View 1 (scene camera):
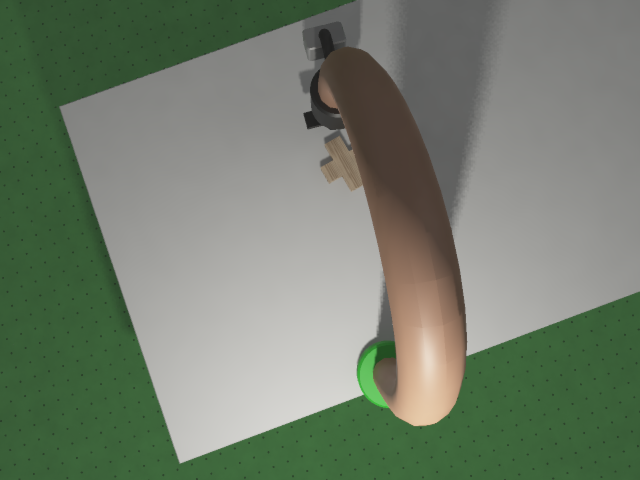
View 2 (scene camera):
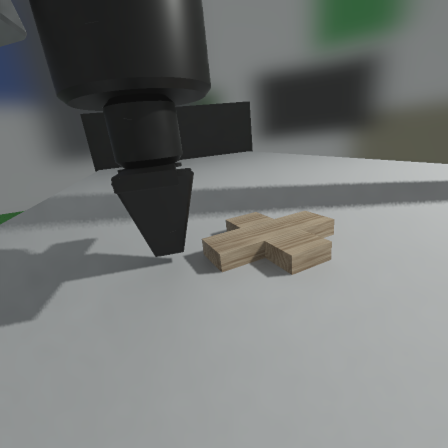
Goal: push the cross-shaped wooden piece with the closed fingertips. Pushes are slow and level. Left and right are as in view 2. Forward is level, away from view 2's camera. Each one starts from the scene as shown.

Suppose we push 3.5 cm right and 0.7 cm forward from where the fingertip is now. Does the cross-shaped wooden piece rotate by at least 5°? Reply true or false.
false

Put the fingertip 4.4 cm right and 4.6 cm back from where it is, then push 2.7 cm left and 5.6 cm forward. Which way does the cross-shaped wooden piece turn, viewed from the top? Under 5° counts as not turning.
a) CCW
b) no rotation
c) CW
c

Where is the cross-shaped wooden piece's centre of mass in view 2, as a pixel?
[270, 236]

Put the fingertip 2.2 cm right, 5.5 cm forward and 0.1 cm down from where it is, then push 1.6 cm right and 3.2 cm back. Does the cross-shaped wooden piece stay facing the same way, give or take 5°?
No.

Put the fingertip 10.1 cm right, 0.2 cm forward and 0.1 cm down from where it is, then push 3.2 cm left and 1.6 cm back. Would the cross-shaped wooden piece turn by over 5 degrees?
Yes.

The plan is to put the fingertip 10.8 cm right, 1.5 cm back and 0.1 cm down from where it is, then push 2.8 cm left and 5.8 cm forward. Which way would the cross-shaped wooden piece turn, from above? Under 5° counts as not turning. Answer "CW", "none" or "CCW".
CCW

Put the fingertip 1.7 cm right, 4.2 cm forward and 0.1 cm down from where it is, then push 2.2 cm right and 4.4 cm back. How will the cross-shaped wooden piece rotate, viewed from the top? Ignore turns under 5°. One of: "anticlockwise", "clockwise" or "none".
anticlockwise

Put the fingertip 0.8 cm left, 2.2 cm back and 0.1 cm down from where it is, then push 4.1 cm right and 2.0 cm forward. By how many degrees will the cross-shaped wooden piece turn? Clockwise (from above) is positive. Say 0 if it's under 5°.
0

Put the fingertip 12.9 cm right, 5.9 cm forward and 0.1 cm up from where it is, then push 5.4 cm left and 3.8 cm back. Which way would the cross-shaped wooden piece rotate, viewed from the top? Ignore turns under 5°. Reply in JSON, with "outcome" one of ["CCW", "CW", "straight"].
{"outcome": "straight"}

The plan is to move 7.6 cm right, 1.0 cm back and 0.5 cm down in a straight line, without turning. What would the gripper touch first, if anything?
The cross-shaped wooden piece
